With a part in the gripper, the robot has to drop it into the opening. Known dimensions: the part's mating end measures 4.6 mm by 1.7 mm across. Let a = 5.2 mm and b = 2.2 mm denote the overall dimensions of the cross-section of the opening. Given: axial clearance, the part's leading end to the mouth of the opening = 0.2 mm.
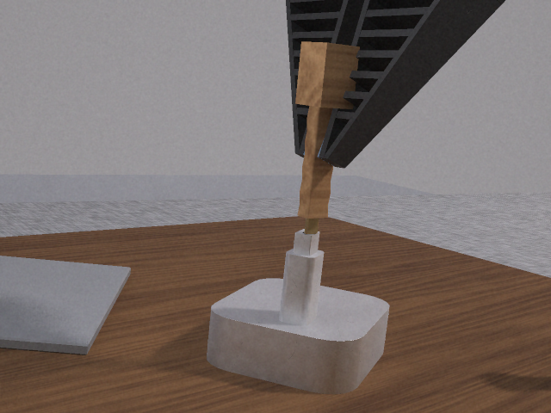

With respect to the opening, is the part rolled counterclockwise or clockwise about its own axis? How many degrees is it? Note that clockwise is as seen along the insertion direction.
Can't tell exactly from this view: somewhere between 40 degrees clockwise and 9 degrees clockwise. I'd look again from closer, or from another side.

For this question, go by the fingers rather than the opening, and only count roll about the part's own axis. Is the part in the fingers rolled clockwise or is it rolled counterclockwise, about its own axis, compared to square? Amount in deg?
Can't tell exactly from this view: somewhere between 9 degrees clockwise and 21 degrees counterclockwise. I'd look again from closer, or from another side.

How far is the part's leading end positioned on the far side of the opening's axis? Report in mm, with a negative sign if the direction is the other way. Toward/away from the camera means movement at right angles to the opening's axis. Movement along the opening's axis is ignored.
-2.3

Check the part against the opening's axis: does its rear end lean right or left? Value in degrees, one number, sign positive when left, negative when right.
1

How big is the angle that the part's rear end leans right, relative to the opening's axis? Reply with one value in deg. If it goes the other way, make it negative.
-1

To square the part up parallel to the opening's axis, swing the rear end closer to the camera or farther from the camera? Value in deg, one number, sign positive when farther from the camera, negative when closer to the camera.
0

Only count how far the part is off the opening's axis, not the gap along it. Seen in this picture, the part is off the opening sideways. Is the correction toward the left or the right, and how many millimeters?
Toward the left, 1.0 mm

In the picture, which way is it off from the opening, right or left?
right

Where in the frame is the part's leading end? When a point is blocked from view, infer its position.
[310, 233]

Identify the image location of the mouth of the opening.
[307, 232]

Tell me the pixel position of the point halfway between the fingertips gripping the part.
[319, 160]

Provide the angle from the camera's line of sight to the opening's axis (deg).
79

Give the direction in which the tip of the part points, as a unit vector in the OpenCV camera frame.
[-0.09, 0.98, 0.17]

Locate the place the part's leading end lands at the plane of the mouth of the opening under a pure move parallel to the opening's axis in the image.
[310, 234]

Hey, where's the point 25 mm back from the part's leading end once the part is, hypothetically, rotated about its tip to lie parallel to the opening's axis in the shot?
[320, 150]
